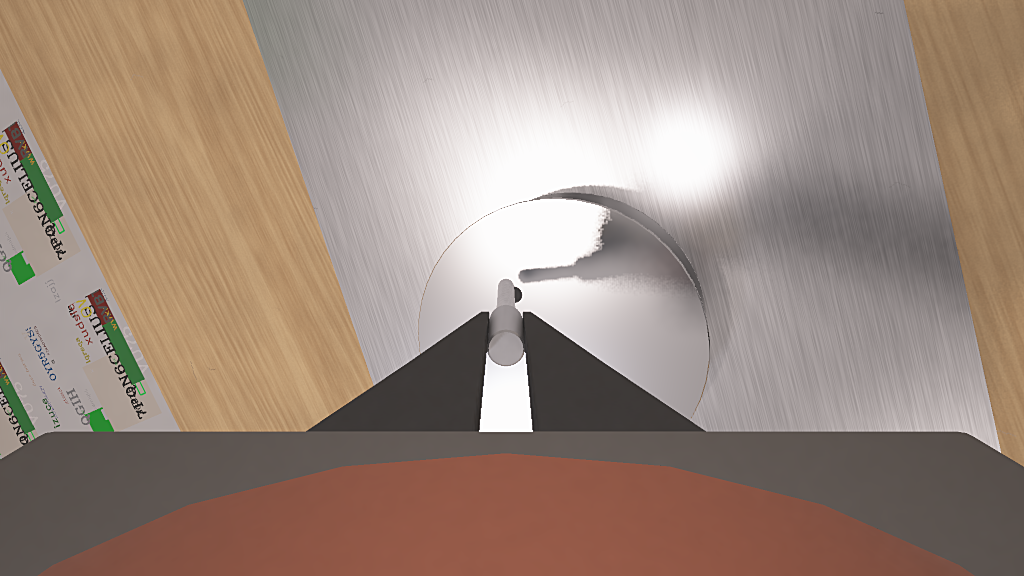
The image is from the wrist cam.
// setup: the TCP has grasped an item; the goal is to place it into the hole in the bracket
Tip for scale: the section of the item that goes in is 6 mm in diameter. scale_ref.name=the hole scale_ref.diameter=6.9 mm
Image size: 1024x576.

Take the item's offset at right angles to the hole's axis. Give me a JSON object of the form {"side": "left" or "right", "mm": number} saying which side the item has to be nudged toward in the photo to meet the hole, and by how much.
{"side": "left", "mm": 0.8}

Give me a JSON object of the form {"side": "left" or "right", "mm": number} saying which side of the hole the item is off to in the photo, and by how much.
{"side": "right", "mm": 0.8}

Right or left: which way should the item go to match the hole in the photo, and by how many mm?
Left, 0.8 mm

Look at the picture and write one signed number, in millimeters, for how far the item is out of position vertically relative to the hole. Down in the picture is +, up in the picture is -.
-6.5 mm

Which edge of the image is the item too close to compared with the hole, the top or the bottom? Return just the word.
top

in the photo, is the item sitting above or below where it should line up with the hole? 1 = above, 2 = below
1

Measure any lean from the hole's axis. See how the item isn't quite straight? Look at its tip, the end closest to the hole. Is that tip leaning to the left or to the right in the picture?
Left

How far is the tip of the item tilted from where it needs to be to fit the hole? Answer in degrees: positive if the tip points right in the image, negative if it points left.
-16°

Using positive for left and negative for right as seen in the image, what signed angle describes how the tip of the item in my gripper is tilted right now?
16°
